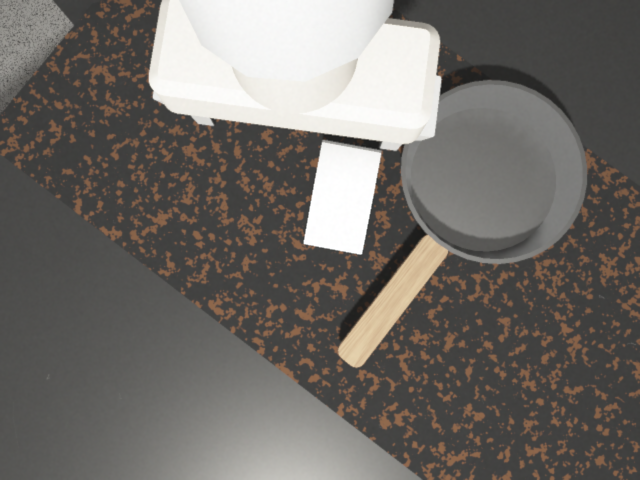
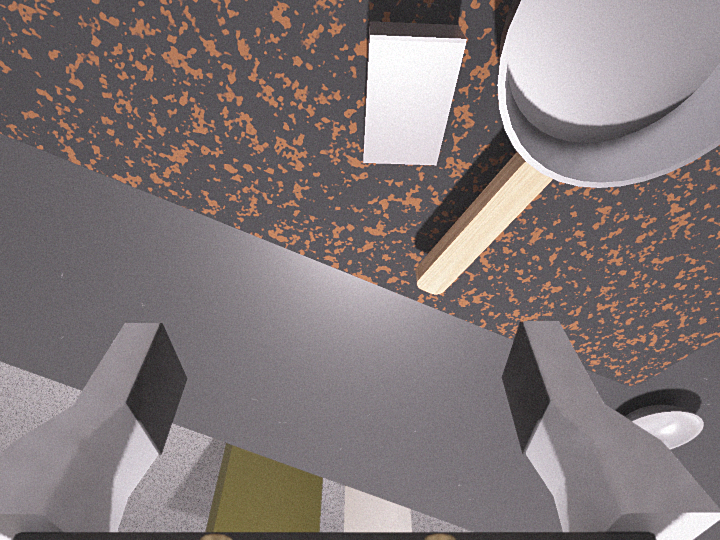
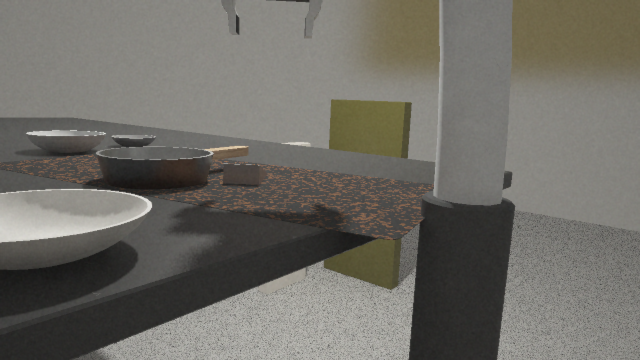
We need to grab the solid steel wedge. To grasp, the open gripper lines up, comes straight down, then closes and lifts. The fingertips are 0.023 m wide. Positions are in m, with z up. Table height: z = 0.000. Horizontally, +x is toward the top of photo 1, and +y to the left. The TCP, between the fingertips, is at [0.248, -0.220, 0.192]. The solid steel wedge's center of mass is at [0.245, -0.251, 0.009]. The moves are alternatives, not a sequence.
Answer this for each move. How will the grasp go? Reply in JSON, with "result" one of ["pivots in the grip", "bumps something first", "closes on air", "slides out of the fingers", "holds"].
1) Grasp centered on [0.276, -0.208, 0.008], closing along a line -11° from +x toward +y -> {"result": "closes on air"}
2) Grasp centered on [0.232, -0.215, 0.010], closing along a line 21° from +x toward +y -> {"result": "slides out of the fingers"}
